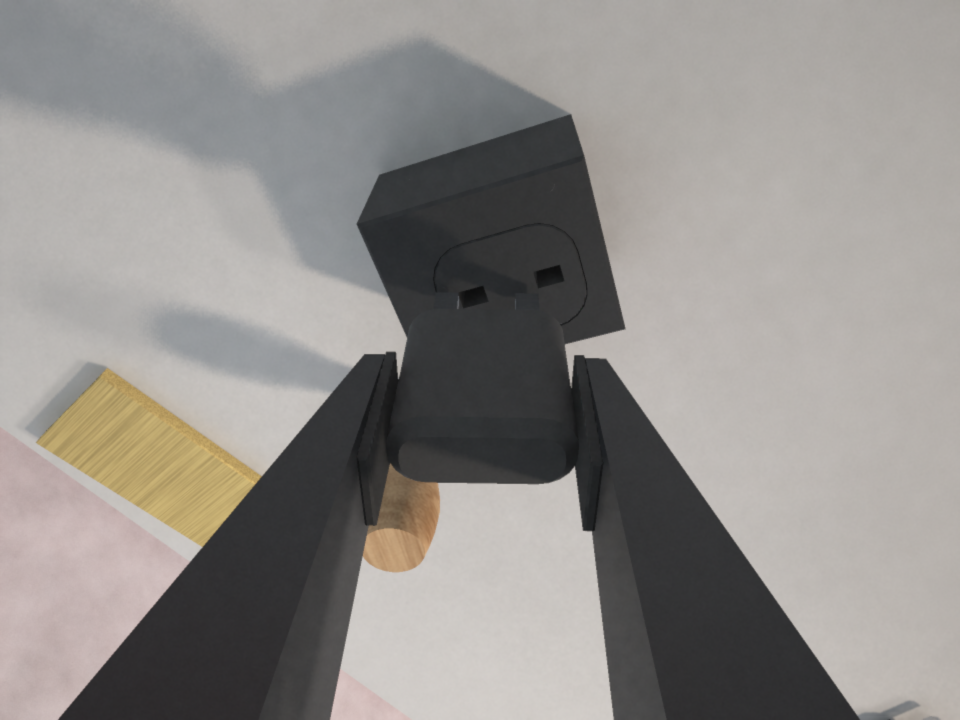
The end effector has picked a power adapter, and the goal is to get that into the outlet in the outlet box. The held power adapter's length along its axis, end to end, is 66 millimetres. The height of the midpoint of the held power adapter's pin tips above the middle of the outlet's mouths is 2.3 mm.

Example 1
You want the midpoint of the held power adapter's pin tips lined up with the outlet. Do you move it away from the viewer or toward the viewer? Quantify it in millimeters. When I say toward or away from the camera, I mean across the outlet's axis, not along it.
2.4 mm toward

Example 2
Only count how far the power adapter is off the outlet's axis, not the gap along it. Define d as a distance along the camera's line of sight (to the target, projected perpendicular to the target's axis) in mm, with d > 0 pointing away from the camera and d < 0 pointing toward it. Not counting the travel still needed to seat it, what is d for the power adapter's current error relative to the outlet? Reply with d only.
2.4

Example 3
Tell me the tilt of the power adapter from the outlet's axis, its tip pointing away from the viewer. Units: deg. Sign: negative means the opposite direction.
-1

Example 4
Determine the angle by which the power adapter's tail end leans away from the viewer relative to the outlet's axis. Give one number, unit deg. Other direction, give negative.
1

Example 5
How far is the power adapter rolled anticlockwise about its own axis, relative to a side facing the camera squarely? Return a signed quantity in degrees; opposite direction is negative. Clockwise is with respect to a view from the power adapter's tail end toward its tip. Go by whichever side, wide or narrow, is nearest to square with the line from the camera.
1

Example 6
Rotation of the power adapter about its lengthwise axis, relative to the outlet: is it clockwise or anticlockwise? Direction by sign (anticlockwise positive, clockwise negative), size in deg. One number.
-18

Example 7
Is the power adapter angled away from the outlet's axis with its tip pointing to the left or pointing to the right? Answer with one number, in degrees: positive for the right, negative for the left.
0

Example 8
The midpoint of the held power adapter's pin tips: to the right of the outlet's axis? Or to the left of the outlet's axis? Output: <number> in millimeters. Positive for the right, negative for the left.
-6.5

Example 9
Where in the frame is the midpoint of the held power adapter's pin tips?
(486, 298)

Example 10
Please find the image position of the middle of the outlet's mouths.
(510, 287)

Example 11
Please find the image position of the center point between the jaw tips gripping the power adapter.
(484, 384)

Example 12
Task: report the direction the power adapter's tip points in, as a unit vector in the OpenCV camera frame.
[0.02, -0.57, 0.82]

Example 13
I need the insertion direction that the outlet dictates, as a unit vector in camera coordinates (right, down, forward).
[0.03, -0.55, 0.83]

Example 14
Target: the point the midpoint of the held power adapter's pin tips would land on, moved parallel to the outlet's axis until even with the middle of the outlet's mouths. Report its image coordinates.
(487, 294)

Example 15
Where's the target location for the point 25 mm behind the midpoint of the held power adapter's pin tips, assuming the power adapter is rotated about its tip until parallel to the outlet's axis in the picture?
(484, 346)
